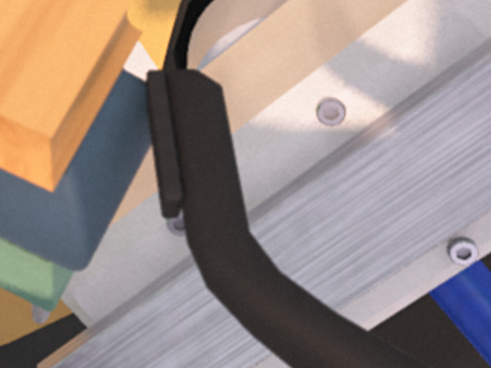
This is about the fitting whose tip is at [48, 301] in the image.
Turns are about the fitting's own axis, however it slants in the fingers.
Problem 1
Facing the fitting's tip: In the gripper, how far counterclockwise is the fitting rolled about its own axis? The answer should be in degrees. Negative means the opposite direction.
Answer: 30
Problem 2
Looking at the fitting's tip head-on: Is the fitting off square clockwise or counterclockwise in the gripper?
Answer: counterclockwise
